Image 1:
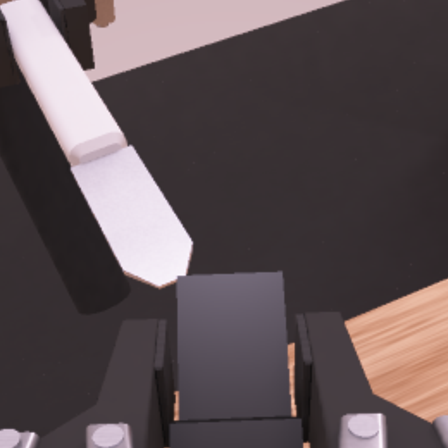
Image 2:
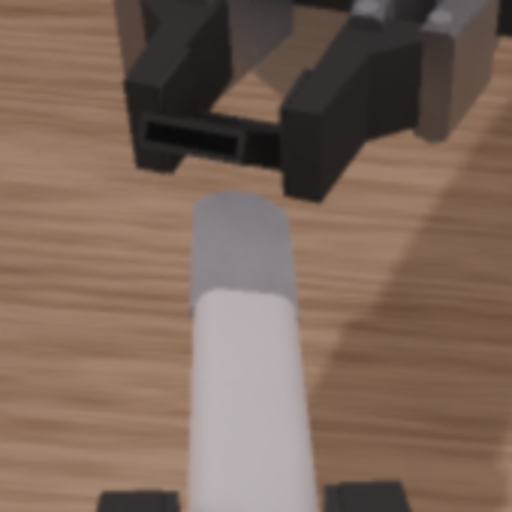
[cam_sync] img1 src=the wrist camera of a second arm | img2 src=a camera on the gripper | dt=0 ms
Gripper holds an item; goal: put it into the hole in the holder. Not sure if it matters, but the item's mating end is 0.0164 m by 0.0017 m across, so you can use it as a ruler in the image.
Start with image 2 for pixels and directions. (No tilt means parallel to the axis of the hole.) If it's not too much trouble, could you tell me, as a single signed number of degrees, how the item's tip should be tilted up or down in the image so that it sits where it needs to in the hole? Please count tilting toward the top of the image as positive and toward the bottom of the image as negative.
-21°

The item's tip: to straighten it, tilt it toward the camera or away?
Toward, by 21°.

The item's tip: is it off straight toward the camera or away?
Away, by 21°.

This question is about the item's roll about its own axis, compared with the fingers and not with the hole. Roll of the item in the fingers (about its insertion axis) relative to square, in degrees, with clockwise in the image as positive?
8°

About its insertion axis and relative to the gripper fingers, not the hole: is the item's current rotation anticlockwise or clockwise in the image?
clockwise

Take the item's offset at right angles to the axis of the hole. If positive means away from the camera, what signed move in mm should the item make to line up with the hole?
+11 mm

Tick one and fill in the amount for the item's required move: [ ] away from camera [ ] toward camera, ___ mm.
Away from camera, 11 mm

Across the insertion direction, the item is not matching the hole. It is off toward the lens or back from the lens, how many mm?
Toward the lens, 11 mm.

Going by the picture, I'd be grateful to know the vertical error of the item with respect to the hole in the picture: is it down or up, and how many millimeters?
Down, 9 mm

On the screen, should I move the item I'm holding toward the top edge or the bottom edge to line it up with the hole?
top

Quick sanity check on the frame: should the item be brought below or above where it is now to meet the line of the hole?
Above
